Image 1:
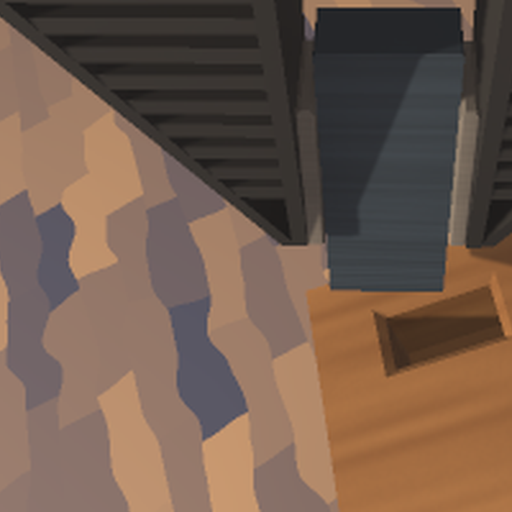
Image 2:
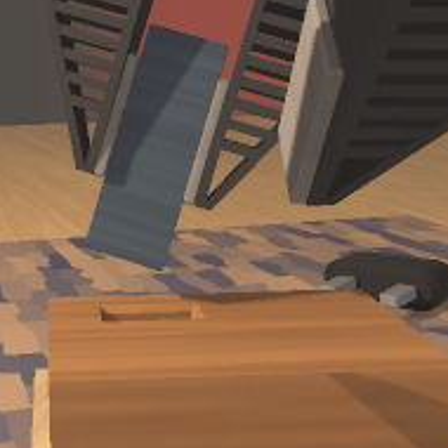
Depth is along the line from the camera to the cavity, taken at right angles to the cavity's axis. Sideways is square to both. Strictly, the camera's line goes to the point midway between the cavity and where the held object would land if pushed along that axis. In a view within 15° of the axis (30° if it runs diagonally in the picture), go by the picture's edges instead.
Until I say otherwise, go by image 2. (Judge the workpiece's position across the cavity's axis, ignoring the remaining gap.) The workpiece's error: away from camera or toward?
Away from the camera.
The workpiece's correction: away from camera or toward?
Toward the camera.
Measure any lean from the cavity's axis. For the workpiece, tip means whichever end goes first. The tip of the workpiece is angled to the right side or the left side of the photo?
It is angled to the left side.
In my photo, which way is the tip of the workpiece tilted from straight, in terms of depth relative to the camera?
Toward the camera
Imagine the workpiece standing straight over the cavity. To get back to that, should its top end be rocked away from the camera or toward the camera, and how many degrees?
Toward the camera, 2.4 degrees.
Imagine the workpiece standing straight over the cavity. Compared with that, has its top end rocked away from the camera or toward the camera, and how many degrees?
Away from the camera, 2.4 degrees.
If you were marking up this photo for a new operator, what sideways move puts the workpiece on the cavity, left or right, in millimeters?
Right, 4.5 mm
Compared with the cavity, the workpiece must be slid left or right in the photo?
Right
